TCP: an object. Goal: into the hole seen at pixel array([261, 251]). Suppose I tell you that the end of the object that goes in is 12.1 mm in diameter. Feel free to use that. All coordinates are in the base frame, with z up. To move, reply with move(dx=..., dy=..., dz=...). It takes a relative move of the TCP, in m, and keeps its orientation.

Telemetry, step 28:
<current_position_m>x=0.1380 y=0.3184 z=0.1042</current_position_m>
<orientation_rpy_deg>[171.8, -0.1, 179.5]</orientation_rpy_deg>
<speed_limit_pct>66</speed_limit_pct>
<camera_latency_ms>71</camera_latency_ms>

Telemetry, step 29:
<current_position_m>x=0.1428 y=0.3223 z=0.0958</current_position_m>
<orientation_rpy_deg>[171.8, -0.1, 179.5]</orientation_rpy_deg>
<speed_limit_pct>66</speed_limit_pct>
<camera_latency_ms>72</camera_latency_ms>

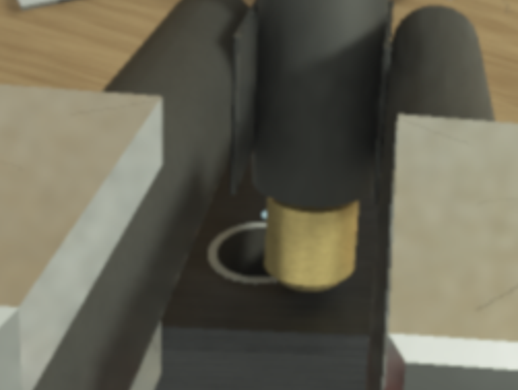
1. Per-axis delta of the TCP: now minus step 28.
x=0.0048 y=0.0039 z=-0.0084
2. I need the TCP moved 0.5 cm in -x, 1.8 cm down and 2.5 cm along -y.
move(dx=-0.0050, dy=-0.0250, dz=-0.0180)
